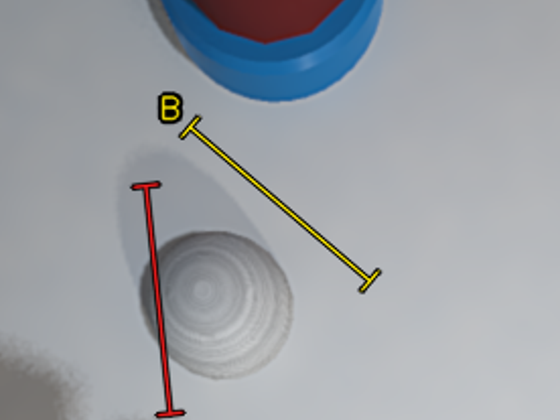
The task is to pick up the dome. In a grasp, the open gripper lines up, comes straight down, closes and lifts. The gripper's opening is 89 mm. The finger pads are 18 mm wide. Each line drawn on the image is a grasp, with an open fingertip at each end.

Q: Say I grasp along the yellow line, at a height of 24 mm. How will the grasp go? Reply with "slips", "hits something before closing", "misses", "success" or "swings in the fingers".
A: misses
